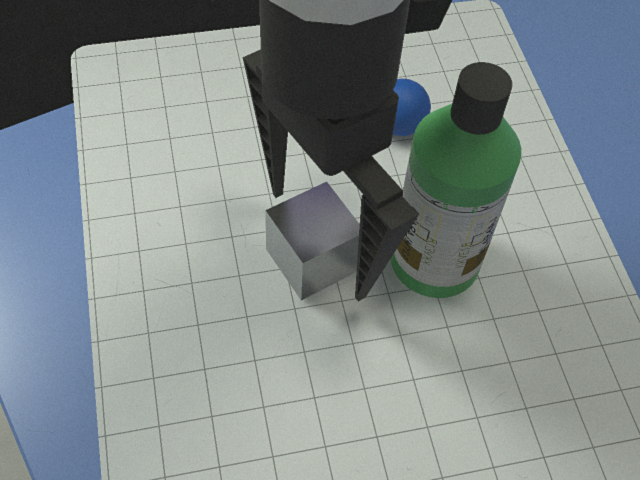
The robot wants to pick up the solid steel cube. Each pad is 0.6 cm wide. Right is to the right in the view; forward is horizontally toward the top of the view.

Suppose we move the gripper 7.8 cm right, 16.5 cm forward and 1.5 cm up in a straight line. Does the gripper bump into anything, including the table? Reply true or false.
true
